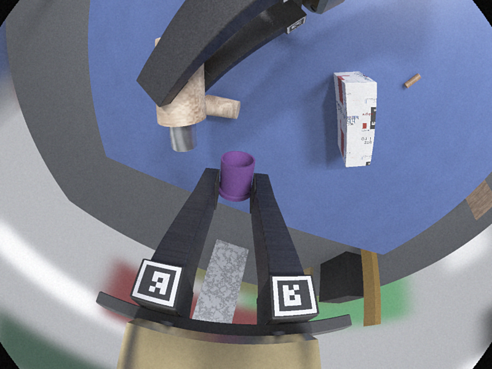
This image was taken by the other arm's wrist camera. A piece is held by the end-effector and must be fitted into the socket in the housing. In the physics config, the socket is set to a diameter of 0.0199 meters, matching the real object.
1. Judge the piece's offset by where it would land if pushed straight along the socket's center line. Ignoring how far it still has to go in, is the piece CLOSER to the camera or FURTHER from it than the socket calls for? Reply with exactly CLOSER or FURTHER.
FURTHER

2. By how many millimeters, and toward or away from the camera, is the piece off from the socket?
15.2 mm away from the camera.

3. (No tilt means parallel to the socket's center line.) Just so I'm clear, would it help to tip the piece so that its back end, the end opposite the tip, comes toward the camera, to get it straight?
No

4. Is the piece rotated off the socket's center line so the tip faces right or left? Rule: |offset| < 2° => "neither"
right

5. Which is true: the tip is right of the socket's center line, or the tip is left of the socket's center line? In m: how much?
left, 0.0365 m

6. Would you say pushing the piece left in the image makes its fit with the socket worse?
Yes
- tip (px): x=184, y=145
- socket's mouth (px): x=238, y=158
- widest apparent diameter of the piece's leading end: 25 px
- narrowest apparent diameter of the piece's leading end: 11 px
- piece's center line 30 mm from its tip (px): x=180, y=104
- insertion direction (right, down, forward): [-0.12, 0.80, 0.59]
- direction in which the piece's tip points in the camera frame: [-0.08, 0.76, 0.65]
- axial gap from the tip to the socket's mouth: 0.0017 m
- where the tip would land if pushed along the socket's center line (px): x=184, y=147
